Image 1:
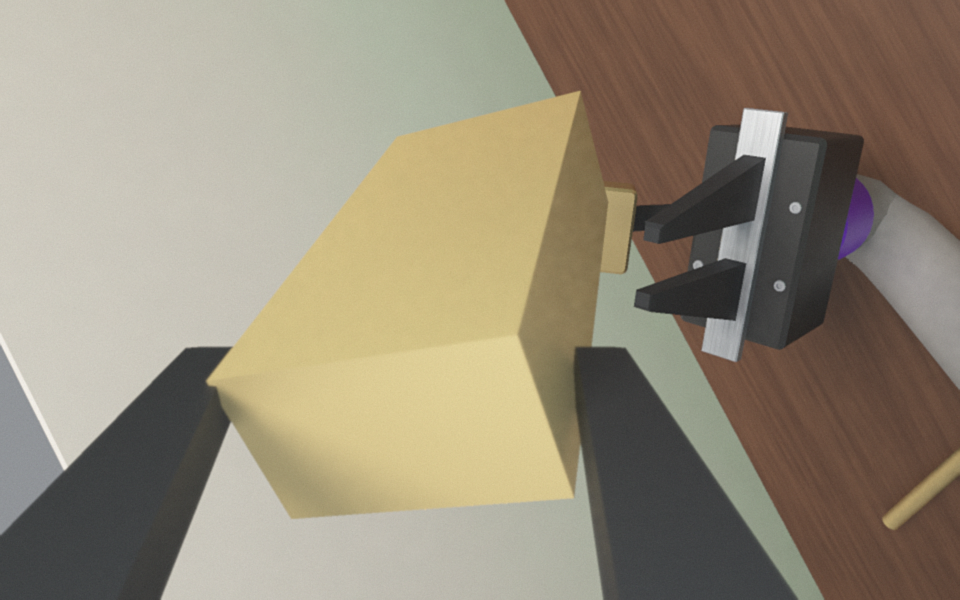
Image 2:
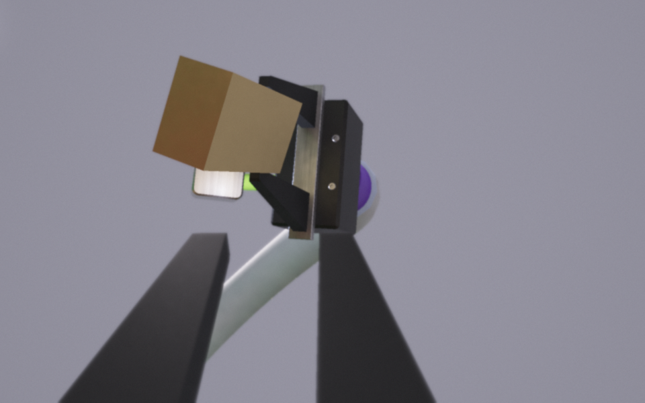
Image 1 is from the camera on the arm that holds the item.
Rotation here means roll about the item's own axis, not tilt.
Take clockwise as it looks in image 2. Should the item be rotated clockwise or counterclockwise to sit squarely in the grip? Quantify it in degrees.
18° counterclockwise
